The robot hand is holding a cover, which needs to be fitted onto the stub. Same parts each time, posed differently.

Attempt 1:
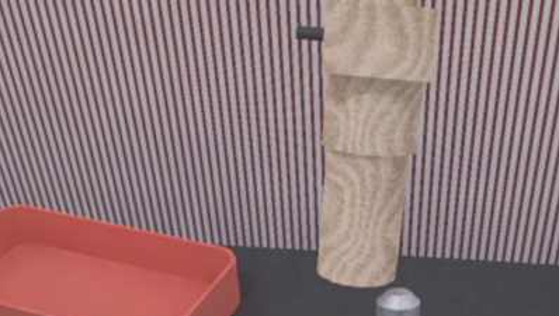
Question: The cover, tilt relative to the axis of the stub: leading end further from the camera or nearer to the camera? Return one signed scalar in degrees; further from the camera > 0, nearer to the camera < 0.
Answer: -1
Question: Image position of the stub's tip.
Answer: x=398, y=291
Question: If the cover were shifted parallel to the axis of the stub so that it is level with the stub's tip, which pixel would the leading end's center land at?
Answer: x=356, y=278

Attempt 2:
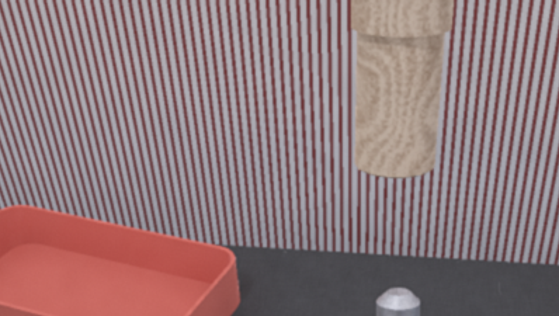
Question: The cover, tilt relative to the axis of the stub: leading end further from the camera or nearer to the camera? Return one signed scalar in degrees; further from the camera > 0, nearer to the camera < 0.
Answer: 9
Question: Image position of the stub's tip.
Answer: x=398, y=291
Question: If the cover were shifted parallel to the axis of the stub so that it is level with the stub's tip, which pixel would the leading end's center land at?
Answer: x=392, y=270

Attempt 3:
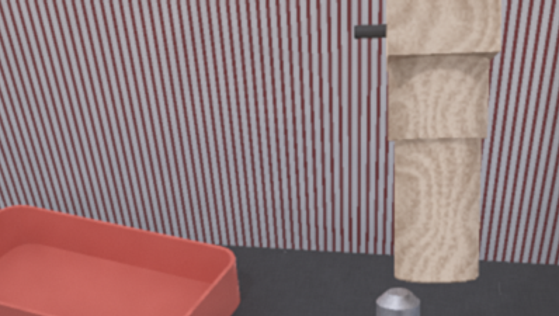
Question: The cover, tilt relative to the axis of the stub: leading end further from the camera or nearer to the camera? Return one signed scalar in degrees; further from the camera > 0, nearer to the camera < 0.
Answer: -11
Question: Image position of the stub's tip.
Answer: x=398, y=291
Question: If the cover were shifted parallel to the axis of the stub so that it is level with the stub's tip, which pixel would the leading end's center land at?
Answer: x=435, y=292

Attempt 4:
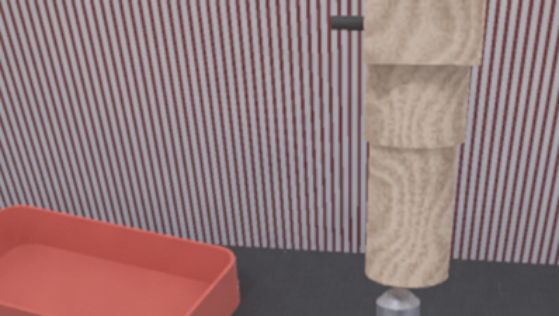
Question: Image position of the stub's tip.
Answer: x=398, y=291
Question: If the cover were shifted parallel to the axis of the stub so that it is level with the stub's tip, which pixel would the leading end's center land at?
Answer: x=405, y=290

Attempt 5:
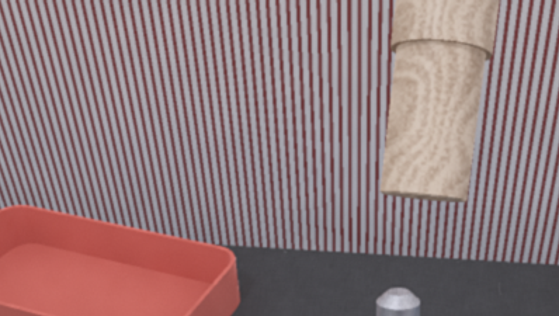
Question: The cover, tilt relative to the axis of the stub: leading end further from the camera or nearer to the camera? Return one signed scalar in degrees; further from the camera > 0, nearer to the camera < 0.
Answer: -16
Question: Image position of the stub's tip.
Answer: x=398, y=291
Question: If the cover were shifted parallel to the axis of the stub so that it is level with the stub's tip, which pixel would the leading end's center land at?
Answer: x=419, y=293

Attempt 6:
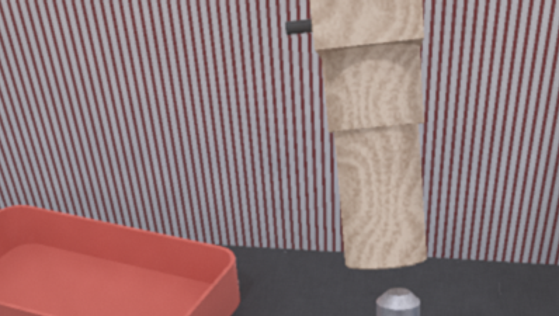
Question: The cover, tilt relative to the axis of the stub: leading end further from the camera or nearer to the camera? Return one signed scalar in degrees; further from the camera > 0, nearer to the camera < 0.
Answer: -9
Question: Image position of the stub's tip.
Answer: x=398, y=291
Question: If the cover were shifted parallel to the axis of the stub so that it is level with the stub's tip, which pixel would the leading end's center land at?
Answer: x=385, y=285

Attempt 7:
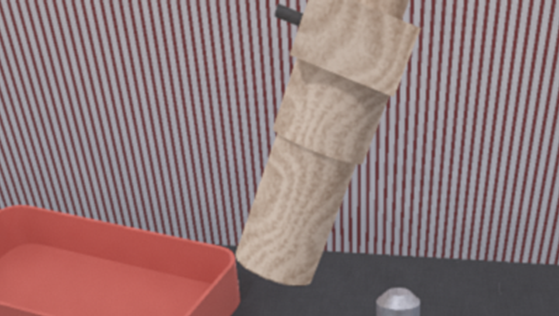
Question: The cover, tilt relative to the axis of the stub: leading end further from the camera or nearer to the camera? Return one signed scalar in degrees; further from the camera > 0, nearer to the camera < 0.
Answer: -2
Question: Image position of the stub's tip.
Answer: x=398, y=291
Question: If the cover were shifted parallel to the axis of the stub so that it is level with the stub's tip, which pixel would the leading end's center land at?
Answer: x=273, y=285

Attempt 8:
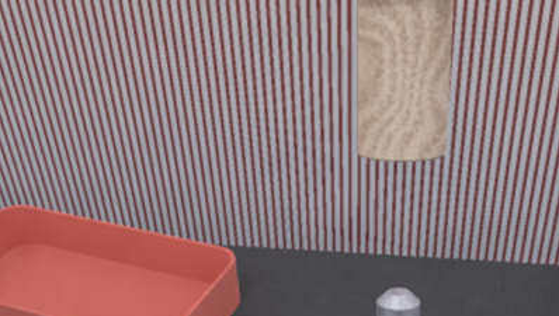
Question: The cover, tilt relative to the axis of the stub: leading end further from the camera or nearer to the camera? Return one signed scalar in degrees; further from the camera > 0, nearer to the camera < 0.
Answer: 0
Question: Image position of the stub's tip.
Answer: x=398, y=291
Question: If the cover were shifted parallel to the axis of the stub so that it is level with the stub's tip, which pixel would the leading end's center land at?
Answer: x=398, y=291
